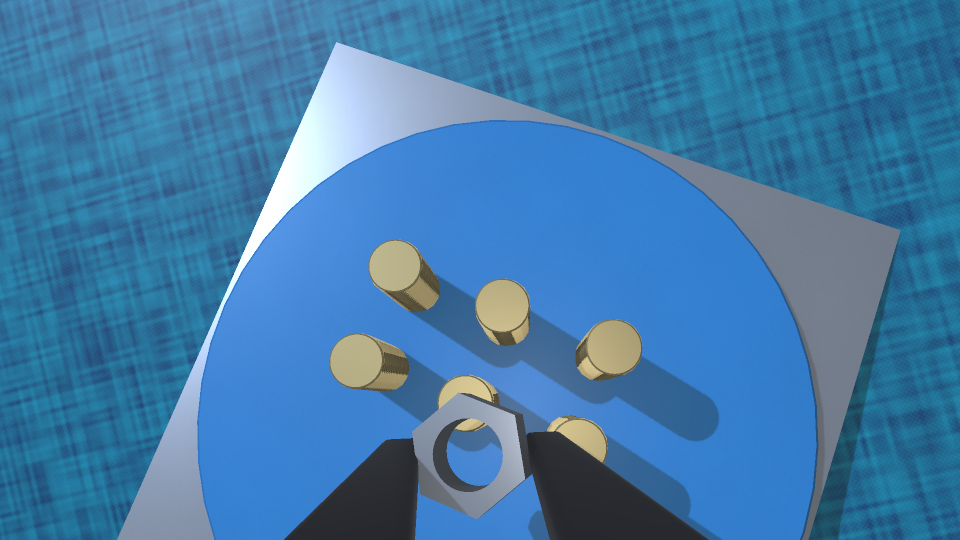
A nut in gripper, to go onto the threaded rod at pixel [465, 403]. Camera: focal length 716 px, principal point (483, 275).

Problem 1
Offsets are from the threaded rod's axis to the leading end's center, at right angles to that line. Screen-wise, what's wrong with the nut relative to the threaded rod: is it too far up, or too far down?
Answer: It's too far down on the screen.

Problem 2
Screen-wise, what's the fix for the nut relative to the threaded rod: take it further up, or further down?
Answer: Take it further up on the screen.

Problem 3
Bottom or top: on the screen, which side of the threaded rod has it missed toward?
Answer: bottom

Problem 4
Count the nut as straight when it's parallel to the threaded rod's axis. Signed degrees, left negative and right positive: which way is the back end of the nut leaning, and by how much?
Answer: -8°

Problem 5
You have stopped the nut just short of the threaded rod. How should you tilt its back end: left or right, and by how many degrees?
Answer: Right, 8°

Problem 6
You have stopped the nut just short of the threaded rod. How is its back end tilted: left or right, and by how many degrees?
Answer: Left, 8°

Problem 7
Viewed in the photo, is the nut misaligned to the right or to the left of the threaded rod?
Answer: Right

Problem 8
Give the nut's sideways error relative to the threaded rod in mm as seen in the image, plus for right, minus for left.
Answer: +3 mm

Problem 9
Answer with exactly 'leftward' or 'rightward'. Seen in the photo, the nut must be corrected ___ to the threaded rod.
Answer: leftward
